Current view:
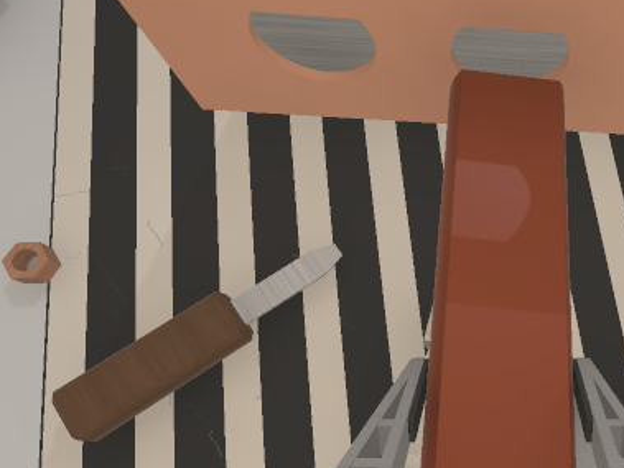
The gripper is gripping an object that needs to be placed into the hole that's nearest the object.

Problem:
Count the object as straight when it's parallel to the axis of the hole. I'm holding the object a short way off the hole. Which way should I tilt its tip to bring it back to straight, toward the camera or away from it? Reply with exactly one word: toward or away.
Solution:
toward
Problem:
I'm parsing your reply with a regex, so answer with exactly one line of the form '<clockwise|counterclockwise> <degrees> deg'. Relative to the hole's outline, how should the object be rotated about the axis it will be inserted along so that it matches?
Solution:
counterclockwise 3 deg
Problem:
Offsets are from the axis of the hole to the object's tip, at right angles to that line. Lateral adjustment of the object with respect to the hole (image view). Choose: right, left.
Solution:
Right
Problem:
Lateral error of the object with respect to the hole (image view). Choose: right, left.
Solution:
Left
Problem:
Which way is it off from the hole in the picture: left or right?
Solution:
Left
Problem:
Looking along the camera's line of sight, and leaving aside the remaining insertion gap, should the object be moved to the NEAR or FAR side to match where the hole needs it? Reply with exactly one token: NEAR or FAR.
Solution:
NEAR
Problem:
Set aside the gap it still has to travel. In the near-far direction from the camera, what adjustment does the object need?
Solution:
Move it nearer the camera.
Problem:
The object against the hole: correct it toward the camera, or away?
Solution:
toward the camera
